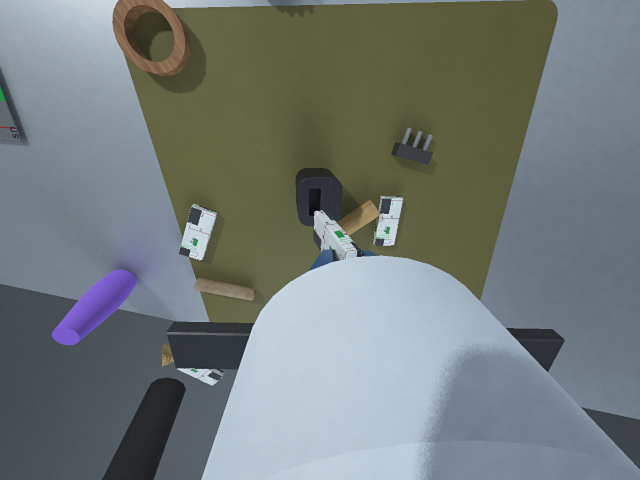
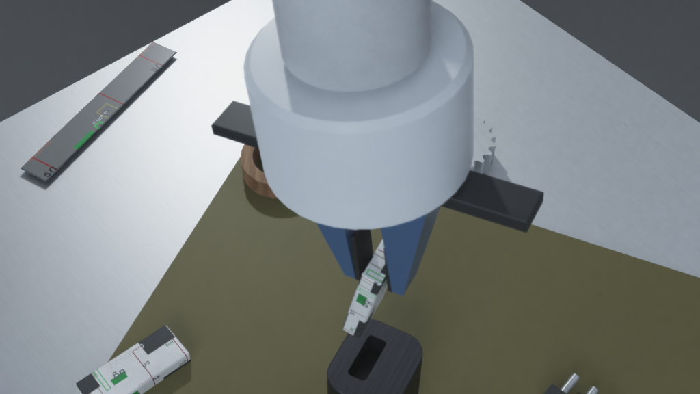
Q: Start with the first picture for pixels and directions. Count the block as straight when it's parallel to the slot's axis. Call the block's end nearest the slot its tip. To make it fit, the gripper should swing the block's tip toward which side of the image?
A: Right
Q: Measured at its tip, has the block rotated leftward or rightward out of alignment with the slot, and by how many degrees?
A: Leftward, 10°
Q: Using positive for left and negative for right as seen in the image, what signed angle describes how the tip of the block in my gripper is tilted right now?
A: 10°
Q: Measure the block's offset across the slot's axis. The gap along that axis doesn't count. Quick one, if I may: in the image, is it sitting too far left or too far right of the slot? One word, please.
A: left
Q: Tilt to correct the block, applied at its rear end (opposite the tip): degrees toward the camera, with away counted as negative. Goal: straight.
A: 7°
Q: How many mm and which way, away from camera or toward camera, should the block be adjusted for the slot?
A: 3.2 mm toward the camera.
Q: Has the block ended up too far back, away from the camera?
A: Yes
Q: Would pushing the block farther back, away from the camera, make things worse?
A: Yes
